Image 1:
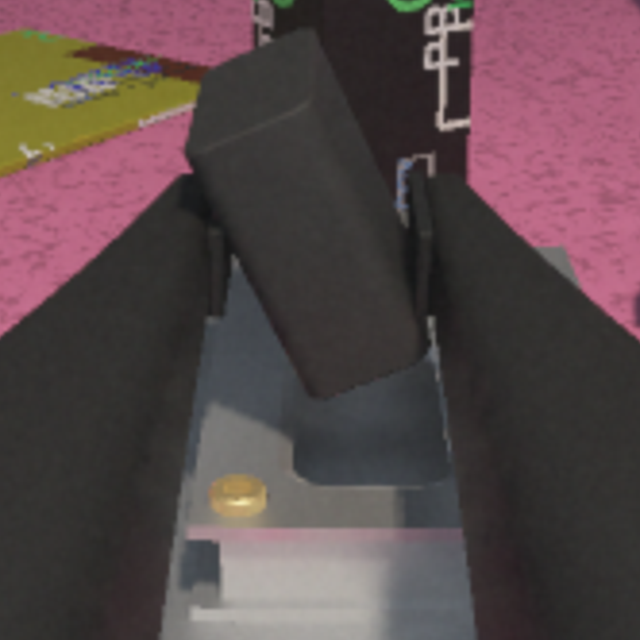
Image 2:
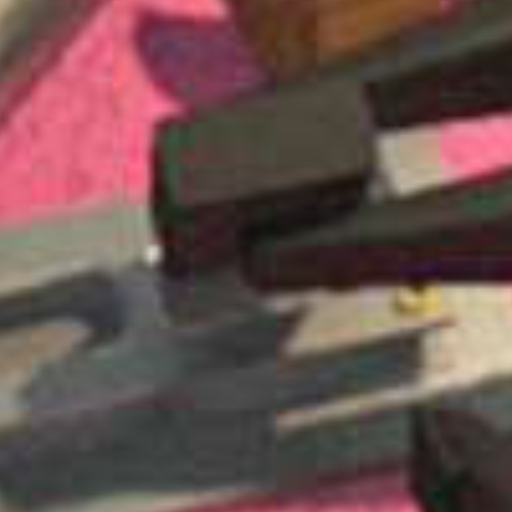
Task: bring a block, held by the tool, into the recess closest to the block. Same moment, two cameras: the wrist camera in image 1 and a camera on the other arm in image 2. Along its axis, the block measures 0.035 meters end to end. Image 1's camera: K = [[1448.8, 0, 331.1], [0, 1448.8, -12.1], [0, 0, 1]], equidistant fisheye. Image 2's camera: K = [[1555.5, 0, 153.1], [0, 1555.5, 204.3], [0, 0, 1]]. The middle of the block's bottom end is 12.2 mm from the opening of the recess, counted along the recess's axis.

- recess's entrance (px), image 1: (369, 406)
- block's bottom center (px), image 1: (366, 319)
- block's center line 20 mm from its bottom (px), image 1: (301, 187)
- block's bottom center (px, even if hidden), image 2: (250, 223)
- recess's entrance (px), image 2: (260, 267)
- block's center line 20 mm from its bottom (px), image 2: (258, 178)
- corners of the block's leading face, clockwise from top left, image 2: (147, 202), (331, 165), (354, 244), (167, 283)
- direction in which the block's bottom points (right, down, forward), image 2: [-0.01, 0.37, 0.93]
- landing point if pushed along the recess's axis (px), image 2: (254, 270)
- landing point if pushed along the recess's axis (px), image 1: (364, 402)
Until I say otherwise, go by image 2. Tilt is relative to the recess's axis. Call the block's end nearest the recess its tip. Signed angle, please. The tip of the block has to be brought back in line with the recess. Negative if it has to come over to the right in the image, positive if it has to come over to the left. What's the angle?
-6°
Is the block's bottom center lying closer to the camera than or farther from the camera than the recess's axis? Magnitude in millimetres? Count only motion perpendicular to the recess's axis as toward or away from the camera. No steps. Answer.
0.7 mm closer
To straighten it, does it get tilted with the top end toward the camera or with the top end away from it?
Top away
